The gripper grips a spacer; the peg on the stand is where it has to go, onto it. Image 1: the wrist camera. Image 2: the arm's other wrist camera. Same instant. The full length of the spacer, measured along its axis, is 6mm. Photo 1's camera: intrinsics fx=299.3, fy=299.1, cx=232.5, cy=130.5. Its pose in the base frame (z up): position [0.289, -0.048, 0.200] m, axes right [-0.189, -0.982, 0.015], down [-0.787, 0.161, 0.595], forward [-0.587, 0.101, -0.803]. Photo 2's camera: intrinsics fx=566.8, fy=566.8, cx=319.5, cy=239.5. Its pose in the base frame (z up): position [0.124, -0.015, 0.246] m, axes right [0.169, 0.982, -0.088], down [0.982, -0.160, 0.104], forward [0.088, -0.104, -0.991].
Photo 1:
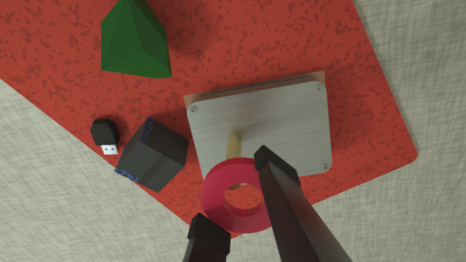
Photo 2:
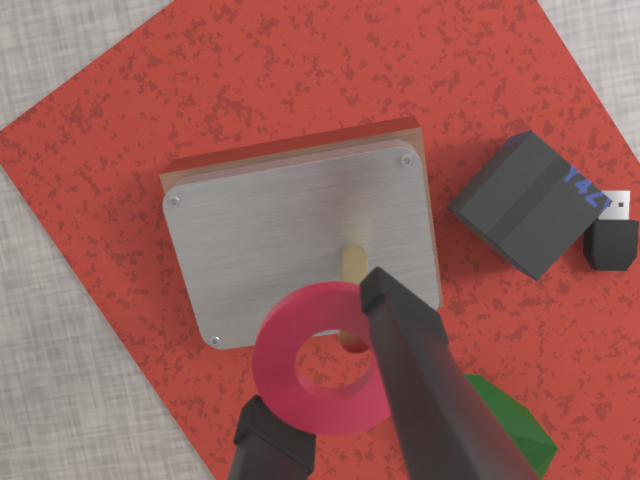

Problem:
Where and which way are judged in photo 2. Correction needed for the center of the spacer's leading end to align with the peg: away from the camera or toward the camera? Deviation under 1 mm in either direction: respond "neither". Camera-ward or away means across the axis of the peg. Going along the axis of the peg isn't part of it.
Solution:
neither
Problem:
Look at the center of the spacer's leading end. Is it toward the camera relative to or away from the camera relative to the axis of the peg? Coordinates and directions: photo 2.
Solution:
Toward
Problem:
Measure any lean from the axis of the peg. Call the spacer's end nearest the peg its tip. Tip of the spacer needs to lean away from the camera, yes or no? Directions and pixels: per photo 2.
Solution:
No
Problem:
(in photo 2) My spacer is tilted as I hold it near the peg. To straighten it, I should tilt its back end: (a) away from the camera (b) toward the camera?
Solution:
a
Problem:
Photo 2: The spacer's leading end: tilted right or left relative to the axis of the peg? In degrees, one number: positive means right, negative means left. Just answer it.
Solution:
-3
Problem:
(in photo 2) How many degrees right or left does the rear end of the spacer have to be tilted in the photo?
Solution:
3° left.
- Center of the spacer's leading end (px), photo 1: (243, 193)
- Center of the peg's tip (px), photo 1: (231, 182)
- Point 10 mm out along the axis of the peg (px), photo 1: (230, 192)
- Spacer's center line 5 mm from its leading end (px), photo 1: (243, 199)
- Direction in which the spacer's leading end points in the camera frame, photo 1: [0.09, -0.42, 0.90]
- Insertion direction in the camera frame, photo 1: [0.04, -0.36, 0.93]
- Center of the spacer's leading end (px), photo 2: (333, 354)
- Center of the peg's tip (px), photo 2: (356, 338)
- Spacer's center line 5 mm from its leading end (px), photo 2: (334, 363)
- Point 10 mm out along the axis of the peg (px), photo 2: (357, 357)
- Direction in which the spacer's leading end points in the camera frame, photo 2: [-0.01, -0.30, 0.95]
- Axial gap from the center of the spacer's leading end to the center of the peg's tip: 9.9 mm
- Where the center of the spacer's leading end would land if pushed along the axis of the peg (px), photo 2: (334, 335)
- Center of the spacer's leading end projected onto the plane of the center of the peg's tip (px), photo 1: (243, 183)
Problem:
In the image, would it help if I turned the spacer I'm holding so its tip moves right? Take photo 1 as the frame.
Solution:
No
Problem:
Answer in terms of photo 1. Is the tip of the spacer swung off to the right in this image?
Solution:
Yes.
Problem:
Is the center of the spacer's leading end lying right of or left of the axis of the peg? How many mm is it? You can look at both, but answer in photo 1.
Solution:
Right, 6.7 mm
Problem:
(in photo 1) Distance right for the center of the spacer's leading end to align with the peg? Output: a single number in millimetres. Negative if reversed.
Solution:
-6.7
